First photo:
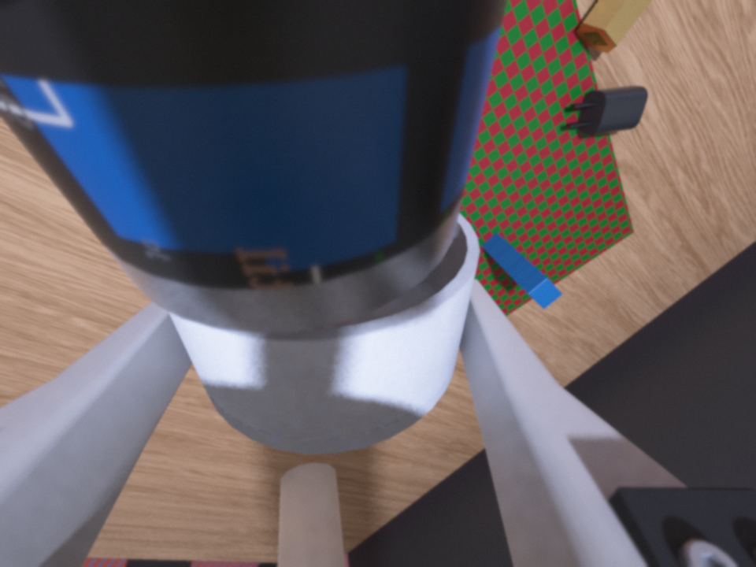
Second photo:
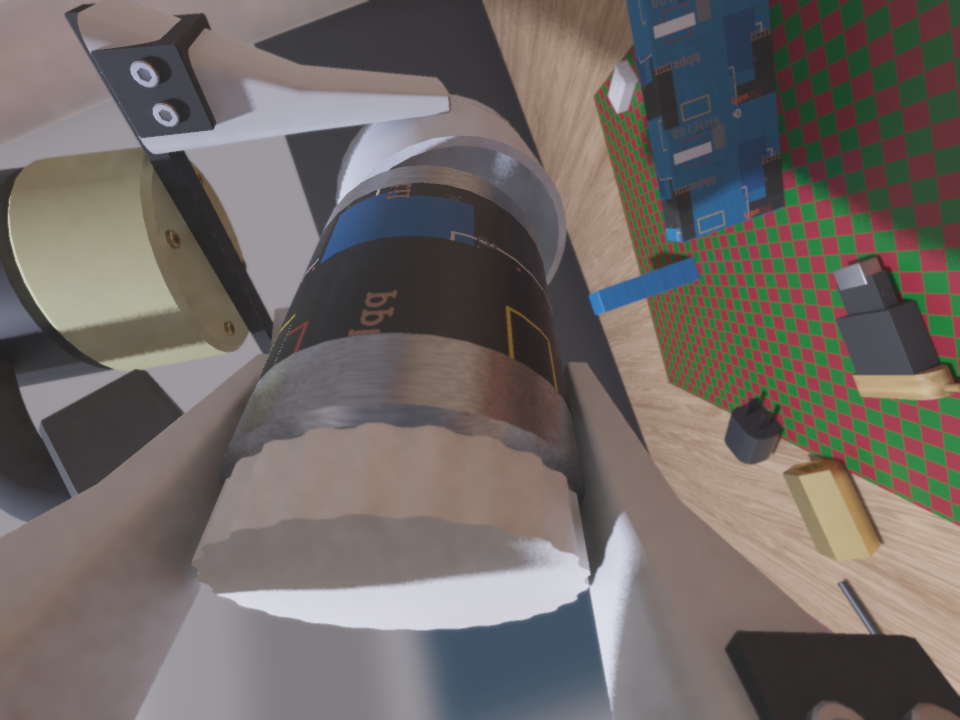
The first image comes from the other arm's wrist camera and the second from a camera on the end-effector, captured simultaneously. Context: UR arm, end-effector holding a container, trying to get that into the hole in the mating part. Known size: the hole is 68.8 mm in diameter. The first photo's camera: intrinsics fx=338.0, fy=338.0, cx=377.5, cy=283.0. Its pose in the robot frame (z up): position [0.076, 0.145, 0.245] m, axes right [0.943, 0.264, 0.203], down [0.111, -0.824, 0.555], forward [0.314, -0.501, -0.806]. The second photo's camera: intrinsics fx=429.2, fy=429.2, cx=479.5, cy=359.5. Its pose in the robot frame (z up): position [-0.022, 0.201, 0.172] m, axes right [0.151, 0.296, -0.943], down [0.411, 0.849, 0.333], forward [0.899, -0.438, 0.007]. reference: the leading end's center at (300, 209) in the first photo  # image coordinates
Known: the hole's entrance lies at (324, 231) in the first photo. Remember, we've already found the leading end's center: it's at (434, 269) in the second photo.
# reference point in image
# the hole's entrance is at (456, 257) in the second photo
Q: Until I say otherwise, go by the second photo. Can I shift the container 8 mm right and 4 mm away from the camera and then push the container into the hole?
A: No. Swing the container's back end 12 deg right, pivoting on its leading end. Then make that move, and push it straight in.
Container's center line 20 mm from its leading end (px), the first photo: (280, 108)
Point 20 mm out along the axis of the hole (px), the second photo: (468, 295)
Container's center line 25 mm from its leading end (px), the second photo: (428, 327)
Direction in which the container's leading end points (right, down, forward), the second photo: [-0.01, -0.74, 0.67]
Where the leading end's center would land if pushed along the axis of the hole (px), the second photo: (429, 252)
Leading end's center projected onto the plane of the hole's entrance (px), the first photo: (305, 248)
